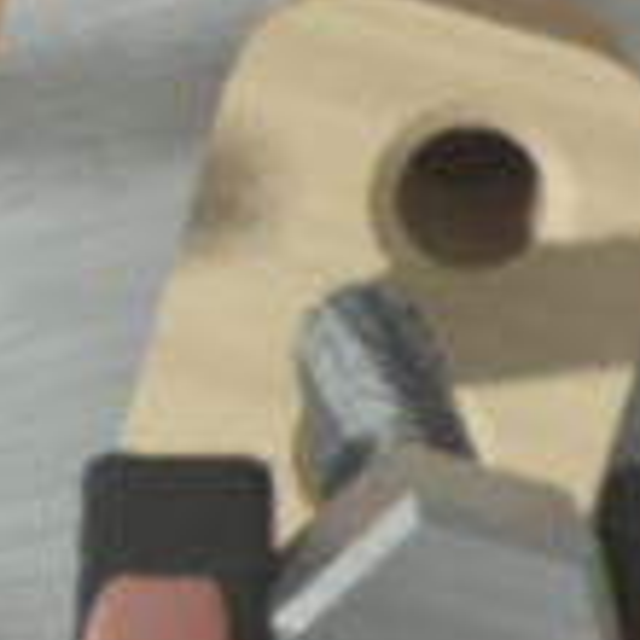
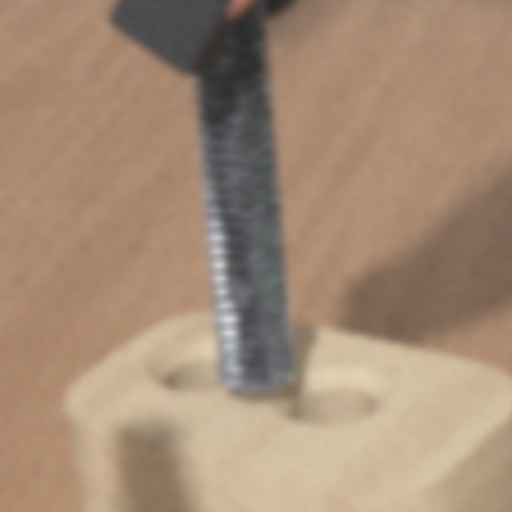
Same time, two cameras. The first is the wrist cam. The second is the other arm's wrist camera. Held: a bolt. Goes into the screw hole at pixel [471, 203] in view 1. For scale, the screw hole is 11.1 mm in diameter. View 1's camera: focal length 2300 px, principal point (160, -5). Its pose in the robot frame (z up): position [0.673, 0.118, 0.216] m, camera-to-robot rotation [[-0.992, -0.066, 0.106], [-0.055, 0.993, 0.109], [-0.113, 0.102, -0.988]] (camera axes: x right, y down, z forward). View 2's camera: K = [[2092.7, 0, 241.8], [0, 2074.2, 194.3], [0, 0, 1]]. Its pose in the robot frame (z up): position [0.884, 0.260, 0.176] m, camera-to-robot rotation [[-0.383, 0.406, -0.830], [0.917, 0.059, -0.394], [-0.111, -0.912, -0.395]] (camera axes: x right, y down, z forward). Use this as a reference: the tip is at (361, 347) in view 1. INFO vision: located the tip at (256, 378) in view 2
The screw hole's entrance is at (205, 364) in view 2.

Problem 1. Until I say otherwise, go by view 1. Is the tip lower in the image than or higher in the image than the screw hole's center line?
lower

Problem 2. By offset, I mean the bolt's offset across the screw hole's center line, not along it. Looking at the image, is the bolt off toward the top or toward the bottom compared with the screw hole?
It's off toward the bottom of the image.

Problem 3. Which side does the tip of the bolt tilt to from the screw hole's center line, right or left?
left

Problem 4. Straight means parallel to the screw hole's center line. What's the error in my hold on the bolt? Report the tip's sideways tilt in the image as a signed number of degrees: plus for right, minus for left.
-5.7°
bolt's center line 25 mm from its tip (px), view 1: (391, 449)
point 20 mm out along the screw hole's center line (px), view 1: (477, 262)
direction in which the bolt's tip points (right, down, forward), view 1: [0.01, -0.10, 0.99]
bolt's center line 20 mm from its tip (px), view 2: (244, 229)
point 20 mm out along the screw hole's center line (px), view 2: (186, 226)
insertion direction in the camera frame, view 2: [0.11, 0.91, 0.39]
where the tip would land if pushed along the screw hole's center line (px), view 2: (259, 398)
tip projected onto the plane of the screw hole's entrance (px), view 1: (362, 337)

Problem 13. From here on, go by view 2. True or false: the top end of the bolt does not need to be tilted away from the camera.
True

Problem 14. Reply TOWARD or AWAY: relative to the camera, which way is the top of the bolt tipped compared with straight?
AWAY
